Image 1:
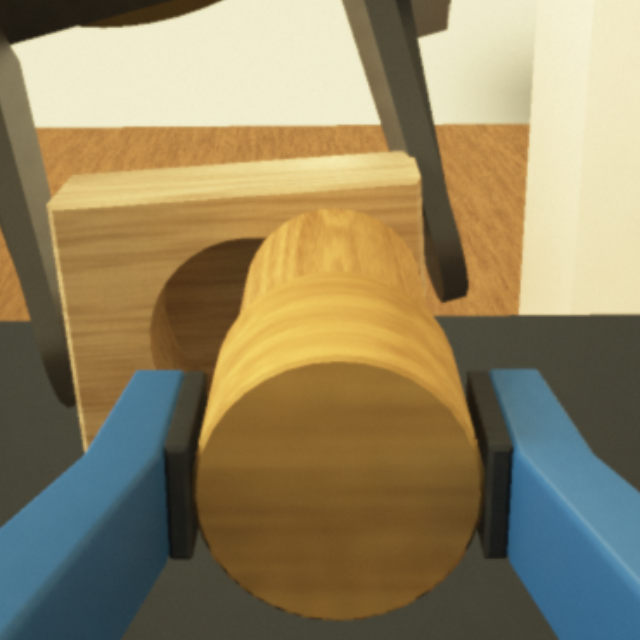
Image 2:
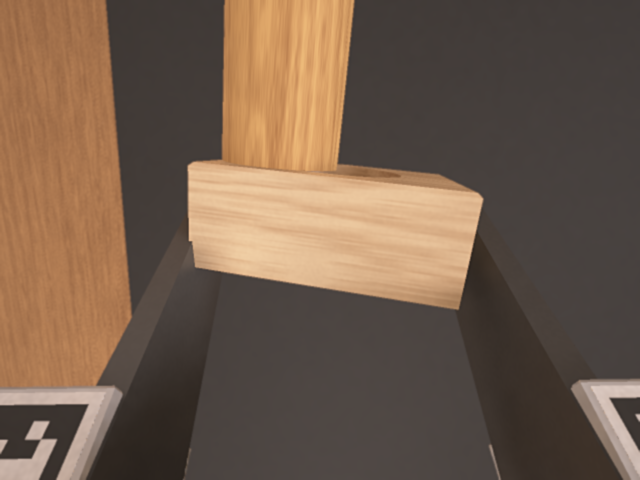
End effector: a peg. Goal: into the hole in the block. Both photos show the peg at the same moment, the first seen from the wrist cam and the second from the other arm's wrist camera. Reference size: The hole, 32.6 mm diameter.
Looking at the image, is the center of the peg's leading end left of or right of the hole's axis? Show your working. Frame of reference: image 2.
Tip at [280, 164], hole at [336, 169]
Gap along the axis ≈ 0.2 mm
Pushed straight in, it lands at [280, 165]
Its miss has a component of 55.7 px left
Scale that way ≈ 4.06 px/mm
Offset = 55.7 / 4.06 = 13.7 mm
Answer: Left

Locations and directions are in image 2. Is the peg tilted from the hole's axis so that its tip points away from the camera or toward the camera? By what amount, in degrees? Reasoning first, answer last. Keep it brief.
If it were straight, the peg would be seen about 86° from end-on
It's seen about 86° from end-on
Its rear end leans 86 - 86 = 0°
Answer: 0 degrees

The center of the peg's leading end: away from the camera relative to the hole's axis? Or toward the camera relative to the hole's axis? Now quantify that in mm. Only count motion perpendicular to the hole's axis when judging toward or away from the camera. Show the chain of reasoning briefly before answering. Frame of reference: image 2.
Image 2: tip at [280, 164], hole at [336, 169]
Image 1: tip at [333, 295], hole at [254, 340]
Let g be the gap along the axis, d the offset away from image 2's camera, and s the offset to the right in image 2
s ≈ -13.7 mm
In image 2 it looks -0.2 mm out along the axis: 1.0 g + 0.07 d + 0.01 s = -0.2
In image 1 it looks -8.6 mm out along the axis: 0.33 g + 0.85 d + 0.4 s = -8.6
Solving: g = 0.2 mm, d = -3.7 mm
Answer: 3.7 mm toward
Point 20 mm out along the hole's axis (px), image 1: [247, 386]
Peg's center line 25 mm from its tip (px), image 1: [335, 349]
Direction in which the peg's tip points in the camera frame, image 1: [0.01, -0.37, 0.93]
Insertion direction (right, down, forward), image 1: [0.01, -0.37, 0.93]
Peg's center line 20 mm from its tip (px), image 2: [286, 73]
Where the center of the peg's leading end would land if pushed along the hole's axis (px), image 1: [333, 295]
